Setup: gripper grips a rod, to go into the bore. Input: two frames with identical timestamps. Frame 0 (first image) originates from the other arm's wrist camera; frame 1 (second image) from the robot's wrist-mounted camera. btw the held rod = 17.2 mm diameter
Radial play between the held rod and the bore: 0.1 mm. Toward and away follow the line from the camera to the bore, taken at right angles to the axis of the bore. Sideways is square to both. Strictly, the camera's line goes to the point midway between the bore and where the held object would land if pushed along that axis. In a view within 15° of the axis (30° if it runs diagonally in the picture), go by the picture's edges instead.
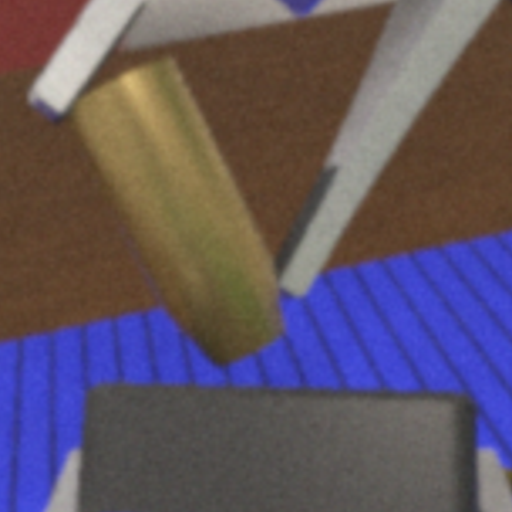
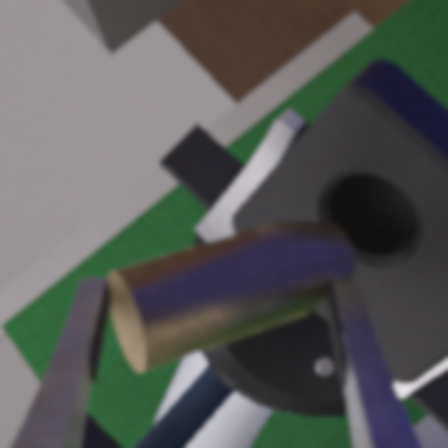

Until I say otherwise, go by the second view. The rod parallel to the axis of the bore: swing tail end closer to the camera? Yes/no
Yes

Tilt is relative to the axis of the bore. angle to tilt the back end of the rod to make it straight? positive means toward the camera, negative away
+18°

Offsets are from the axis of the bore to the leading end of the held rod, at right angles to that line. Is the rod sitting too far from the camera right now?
Yes

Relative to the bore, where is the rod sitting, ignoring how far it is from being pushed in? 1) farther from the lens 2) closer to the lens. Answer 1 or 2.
1

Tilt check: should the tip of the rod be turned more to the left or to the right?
left

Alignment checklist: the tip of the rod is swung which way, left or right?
right
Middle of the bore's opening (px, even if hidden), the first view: (253, 404)
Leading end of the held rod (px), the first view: (249, 348)
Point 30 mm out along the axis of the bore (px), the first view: (260, 206)
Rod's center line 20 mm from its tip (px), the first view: (186, 223)
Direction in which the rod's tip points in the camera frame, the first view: [0.45, 0.89, 0.10]
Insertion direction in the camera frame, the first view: [-0.03, 0.97, -0.24]
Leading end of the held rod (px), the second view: (336, 252)
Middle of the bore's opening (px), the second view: (368, 219)
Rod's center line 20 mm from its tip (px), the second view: (240, 284)
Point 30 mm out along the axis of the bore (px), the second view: (303, 307)
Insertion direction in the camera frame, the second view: [0.50, -0.37, 0.78]
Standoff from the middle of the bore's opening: 0.0075 m
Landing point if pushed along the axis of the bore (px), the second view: (351, 232)
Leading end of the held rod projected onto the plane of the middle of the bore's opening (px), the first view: (247, 400)
